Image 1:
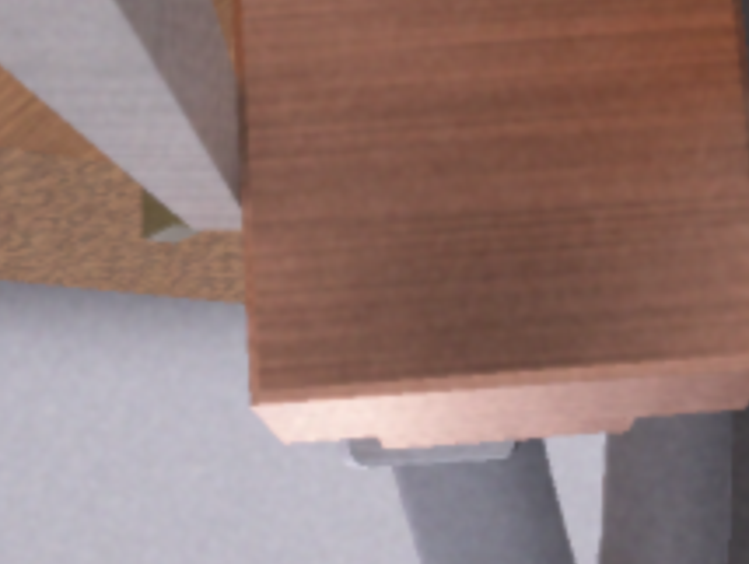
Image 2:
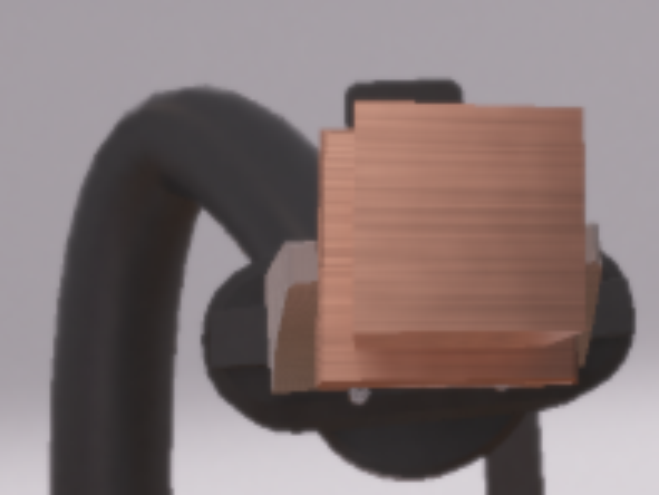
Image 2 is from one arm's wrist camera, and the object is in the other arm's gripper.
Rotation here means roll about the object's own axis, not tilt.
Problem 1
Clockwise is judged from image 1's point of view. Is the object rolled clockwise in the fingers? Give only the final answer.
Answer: No

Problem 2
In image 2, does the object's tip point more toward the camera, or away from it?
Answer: Toward

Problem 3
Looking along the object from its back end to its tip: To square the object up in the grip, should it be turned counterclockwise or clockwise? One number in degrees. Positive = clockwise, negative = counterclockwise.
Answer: 4

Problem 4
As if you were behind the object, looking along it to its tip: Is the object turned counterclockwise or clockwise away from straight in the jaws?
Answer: Counterclockwise

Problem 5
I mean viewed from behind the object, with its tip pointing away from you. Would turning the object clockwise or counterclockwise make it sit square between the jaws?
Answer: Clockwise
